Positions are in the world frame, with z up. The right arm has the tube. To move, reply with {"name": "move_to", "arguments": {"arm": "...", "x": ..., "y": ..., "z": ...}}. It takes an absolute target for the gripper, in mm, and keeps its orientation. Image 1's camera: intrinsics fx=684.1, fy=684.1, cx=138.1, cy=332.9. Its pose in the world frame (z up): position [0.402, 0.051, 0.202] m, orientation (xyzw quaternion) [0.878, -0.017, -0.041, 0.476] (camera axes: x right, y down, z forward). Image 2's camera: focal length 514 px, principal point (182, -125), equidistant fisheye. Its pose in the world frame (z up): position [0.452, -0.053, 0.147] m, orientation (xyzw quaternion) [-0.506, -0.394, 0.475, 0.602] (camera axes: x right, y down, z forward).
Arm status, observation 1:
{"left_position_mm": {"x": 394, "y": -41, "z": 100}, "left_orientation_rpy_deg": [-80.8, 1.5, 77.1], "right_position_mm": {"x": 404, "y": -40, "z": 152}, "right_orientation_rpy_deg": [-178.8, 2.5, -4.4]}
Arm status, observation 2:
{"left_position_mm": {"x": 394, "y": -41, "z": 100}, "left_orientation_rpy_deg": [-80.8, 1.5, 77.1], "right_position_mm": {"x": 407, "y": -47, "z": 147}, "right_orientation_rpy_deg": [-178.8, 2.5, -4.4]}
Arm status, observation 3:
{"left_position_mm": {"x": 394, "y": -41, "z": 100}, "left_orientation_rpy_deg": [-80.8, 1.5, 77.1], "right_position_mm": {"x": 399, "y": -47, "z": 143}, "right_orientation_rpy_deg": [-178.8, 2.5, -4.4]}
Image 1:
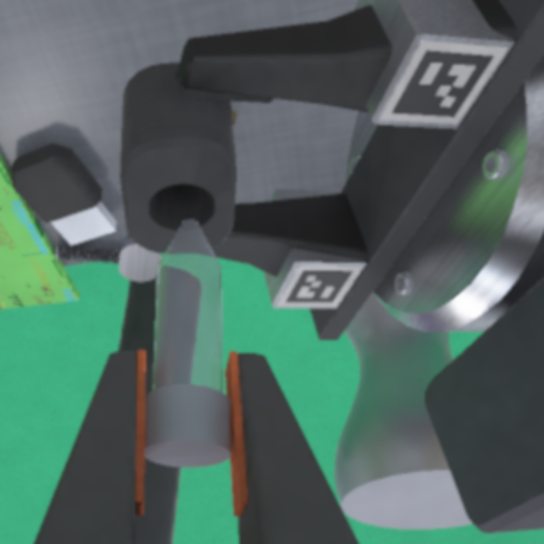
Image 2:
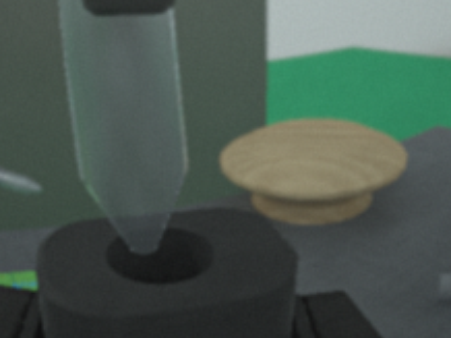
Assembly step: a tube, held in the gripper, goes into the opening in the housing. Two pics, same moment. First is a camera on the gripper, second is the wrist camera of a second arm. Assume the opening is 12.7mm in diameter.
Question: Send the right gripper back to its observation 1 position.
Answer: {"name": "move_to", "arguments": {"arm": "right", "x": 404, "y": -40, "z": 152}}
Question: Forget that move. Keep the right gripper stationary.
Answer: {"name": "move_to", "arguments": {"arm": "right", "x": 399, "y": -47, "z": 143}}
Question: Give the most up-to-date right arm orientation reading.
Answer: [-178.8, 2.5, -4.4]
